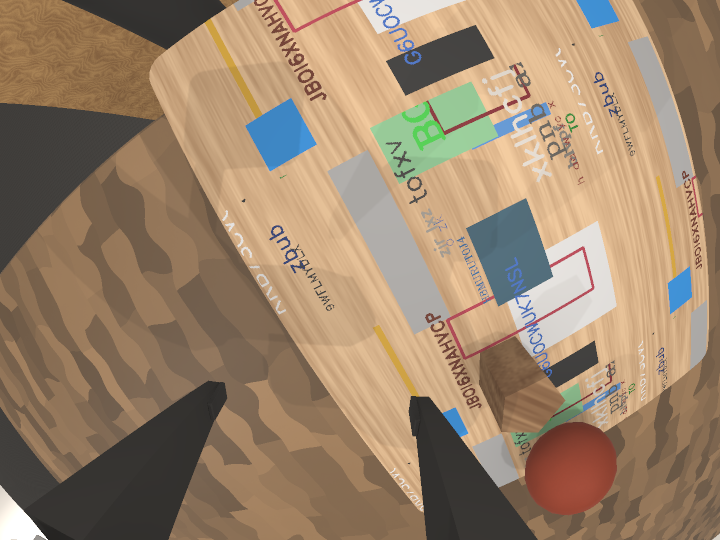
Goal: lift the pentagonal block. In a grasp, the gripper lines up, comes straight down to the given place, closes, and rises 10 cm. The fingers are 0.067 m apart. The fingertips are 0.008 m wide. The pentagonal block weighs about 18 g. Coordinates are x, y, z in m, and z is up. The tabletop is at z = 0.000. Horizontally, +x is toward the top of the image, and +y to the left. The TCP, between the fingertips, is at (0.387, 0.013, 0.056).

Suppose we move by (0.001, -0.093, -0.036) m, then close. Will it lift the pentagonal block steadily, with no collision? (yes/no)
no

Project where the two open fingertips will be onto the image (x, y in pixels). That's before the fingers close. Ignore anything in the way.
(458, 346) and (580, 344)

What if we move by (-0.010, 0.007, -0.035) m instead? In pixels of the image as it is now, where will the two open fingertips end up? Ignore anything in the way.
(241, 364) and (385, 375)
